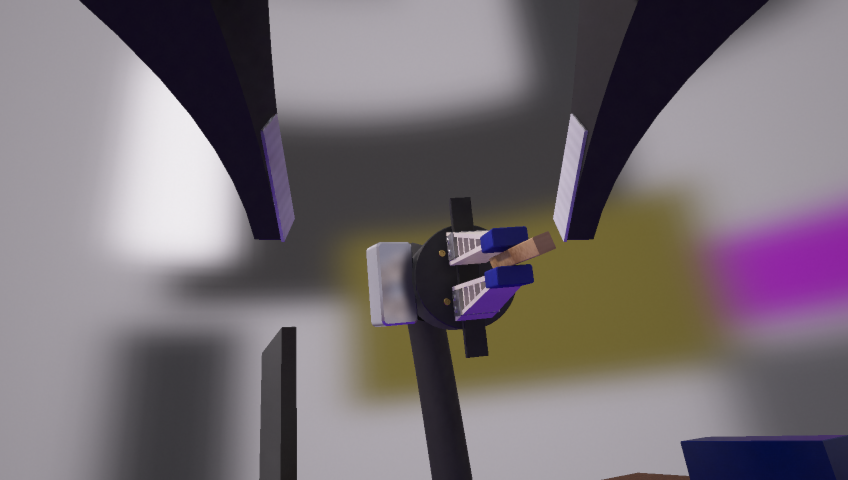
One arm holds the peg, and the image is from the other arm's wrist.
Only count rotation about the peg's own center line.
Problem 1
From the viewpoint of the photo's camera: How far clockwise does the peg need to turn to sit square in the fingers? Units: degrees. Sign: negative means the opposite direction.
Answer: 17.2
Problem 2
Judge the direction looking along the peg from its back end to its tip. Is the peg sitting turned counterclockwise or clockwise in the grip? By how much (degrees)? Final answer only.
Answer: 17.2 degrees clockwise
